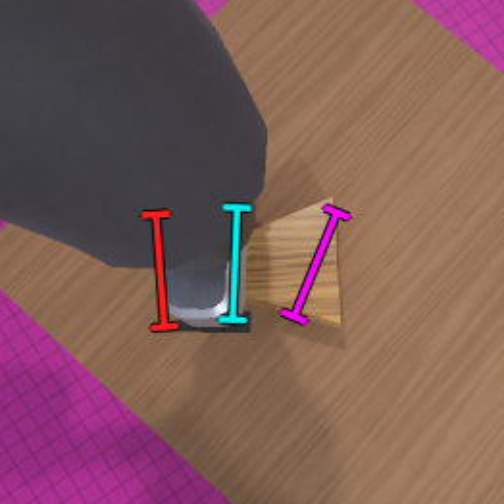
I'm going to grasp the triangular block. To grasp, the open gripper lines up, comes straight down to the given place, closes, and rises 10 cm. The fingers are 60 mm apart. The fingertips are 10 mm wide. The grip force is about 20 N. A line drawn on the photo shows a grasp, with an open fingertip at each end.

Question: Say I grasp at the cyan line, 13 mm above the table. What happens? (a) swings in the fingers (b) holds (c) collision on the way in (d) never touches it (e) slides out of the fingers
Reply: b
